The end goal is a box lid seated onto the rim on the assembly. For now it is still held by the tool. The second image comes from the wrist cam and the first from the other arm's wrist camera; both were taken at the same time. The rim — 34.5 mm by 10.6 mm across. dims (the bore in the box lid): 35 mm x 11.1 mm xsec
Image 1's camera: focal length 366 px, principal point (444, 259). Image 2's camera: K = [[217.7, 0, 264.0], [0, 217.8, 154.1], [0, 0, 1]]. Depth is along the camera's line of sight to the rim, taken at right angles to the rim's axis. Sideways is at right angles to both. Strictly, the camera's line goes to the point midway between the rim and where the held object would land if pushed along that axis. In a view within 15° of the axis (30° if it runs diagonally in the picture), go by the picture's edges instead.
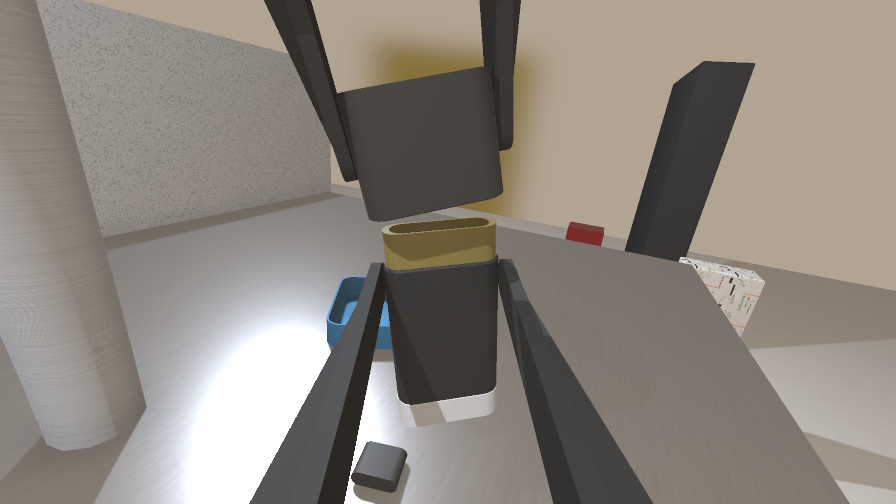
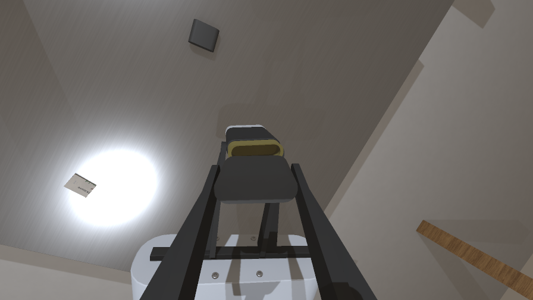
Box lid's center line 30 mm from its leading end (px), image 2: (256, 188)

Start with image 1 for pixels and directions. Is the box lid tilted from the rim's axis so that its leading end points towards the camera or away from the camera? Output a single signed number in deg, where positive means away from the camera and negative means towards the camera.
1
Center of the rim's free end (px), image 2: (256, 152)

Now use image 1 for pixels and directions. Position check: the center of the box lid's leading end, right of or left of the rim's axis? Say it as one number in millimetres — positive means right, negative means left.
-1

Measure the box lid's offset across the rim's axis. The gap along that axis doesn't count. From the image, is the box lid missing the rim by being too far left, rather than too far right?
Yes

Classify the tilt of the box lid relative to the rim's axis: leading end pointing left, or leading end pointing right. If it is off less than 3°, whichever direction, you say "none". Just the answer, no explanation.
Right

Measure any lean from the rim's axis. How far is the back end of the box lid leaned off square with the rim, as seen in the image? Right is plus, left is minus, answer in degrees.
-7°
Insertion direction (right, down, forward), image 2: [-0.17, -0.27, 0.95]
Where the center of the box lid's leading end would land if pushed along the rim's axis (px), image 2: (254, 162)

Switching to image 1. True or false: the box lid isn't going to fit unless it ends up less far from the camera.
False

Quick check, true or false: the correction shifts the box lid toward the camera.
False
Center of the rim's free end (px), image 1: (439, 225)
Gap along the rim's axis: 8 mm
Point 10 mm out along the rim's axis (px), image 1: (438, 192)
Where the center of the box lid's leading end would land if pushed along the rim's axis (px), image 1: (437, 232)
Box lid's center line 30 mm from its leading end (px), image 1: (414, 85)
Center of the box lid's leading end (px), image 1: (436, 204)
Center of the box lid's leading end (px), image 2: (255, 166)
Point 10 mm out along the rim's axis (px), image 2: (258, 157)
